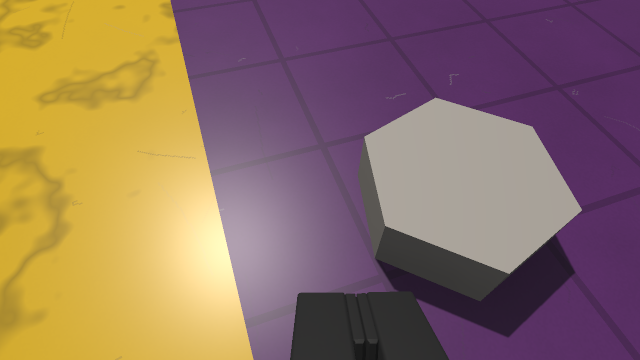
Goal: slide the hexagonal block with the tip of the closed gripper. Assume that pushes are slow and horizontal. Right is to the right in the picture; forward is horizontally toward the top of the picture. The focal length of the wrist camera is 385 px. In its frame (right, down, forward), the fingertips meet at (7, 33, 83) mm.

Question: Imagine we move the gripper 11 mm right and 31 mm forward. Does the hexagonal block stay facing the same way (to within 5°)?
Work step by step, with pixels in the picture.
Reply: The push goes from (354, 333) to (389, 212).
In the picture, it goes mostly up.
The center of mass is at (455, 190). Projected to the push's height, it's at (458, 185).
The push's line passes left of the center of mass.
Pushing up, left of the center of mass, turns it clockwise.
Answer: No

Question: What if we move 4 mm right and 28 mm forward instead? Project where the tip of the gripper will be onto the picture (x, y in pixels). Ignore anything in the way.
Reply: (363, 219)

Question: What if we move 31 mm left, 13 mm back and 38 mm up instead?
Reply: (121, 357)

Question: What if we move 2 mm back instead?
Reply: (354, 345)
